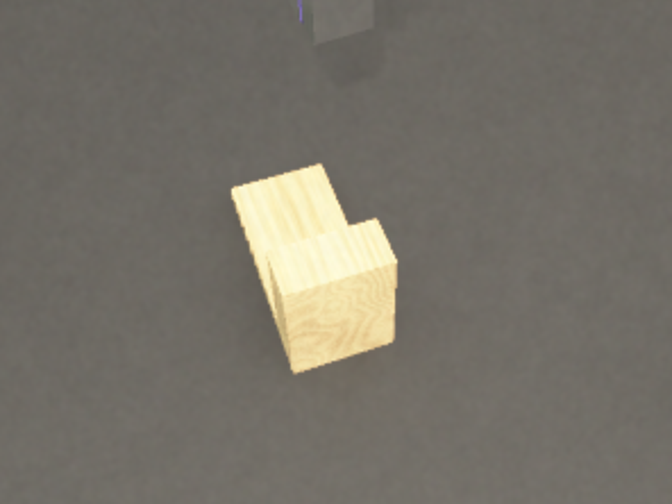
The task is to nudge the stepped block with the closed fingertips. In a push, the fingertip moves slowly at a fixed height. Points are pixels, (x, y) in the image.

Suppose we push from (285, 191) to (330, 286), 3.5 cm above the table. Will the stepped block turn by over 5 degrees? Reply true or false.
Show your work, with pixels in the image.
In the image, it goes mostly down.
The center of mass is at (320, 277). Projected to the push's height, it's at (319, 258).
The push's line passes through the center of mass.
Pushing down, through the center of mass, slides it with almost no turn.
Answer: false
